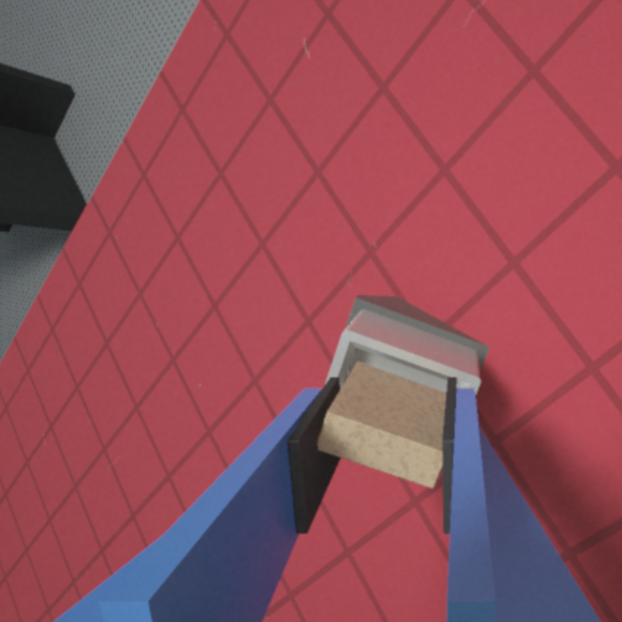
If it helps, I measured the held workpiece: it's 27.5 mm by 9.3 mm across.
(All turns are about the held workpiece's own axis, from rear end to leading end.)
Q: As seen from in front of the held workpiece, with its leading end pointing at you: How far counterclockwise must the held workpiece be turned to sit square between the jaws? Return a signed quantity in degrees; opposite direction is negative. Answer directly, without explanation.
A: -21

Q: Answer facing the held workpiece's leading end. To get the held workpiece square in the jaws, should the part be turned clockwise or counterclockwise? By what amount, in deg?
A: 21° clockwise

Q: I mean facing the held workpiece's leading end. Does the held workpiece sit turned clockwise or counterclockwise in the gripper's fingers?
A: counterclockwise

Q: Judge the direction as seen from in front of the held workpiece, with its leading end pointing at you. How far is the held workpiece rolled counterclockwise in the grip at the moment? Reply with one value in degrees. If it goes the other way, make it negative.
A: 21
